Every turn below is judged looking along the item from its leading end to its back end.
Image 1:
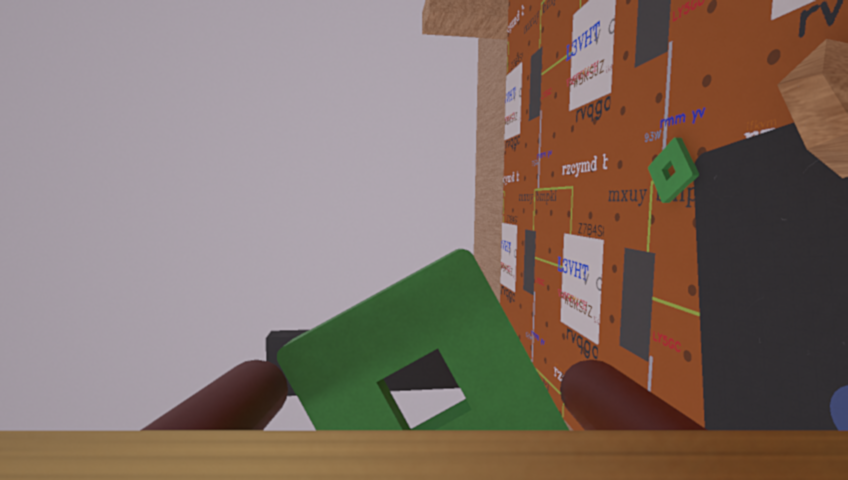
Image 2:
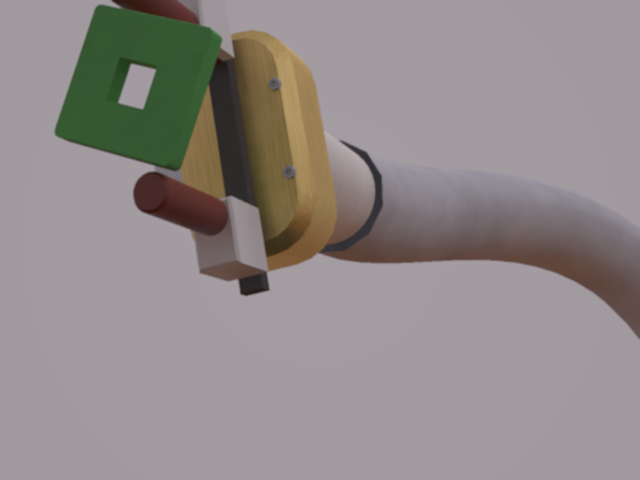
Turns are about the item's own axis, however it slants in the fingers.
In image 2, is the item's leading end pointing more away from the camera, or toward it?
Toward

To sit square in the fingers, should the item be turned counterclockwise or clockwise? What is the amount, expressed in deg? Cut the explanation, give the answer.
Counterclockwise, 29°
